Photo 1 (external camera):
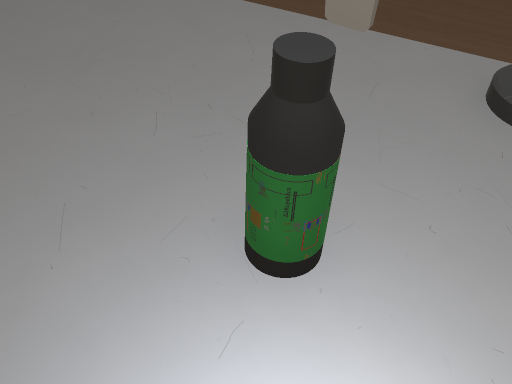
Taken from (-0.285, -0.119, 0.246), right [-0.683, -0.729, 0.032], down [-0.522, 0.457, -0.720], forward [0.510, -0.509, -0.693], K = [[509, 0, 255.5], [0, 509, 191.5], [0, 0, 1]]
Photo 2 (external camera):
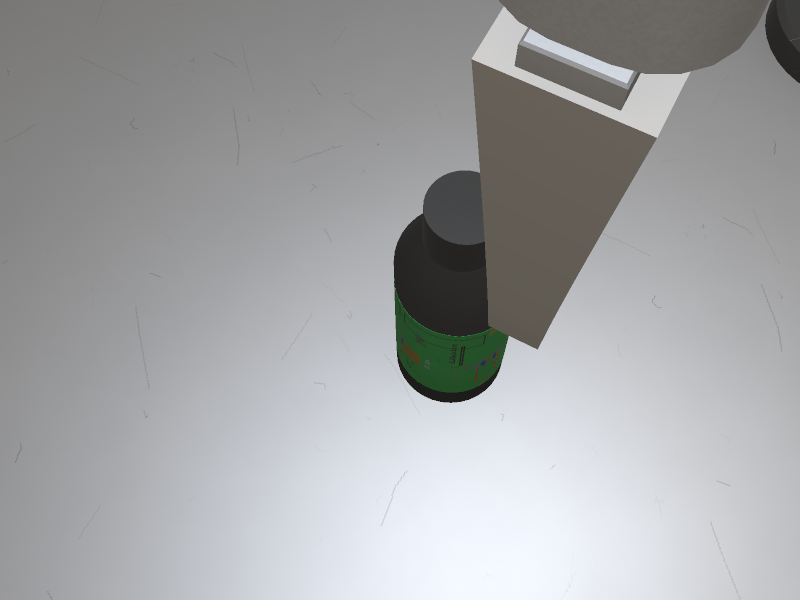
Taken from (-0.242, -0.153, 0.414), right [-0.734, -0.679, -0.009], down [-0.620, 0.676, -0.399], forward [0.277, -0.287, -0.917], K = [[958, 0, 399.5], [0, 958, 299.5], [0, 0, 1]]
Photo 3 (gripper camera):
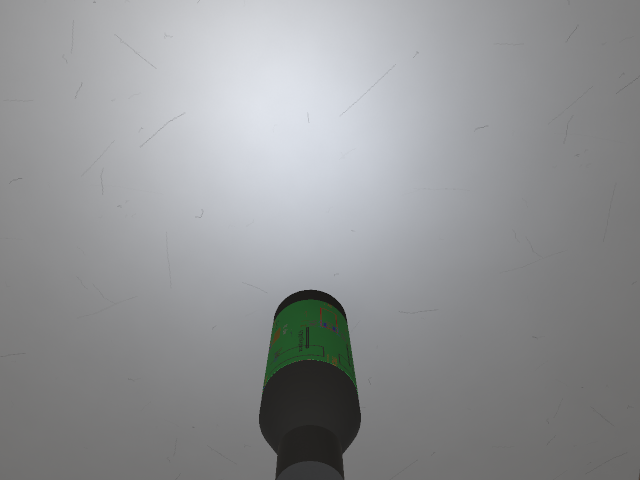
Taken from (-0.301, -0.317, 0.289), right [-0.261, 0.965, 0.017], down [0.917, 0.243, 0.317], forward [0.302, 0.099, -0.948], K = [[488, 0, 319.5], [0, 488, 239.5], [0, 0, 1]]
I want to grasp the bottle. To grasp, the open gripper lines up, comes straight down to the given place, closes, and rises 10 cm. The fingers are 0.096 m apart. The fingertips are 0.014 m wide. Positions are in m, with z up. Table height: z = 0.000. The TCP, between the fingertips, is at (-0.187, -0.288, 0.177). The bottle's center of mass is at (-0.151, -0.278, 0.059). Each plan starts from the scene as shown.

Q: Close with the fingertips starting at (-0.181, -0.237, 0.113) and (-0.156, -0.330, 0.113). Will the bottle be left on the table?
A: Yes

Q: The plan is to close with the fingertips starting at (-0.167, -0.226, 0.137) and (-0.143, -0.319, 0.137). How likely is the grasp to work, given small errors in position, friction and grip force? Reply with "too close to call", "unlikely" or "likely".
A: too close to call

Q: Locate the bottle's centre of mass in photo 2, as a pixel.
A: (455, 301)
